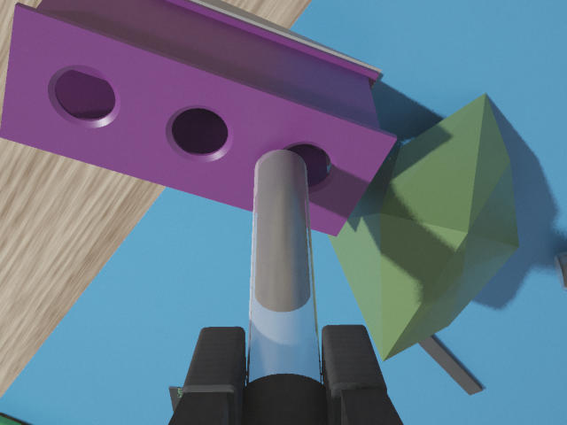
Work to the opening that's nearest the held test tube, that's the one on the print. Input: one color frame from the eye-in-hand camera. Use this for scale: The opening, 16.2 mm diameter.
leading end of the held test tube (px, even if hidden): (280, 169)
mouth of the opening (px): (304, 168)
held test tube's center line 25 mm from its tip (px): (281, 224)
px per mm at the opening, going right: 3.3
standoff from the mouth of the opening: 1.9 mm
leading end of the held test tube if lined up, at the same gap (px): (304, 172)
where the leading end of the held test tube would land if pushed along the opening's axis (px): (280, 165)
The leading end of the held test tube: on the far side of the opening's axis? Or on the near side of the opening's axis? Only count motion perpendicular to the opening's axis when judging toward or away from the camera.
near side
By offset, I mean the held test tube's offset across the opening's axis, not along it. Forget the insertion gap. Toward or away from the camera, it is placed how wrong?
Too much toward the camera
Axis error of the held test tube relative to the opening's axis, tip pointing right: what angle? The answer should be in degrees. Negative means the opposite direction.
0
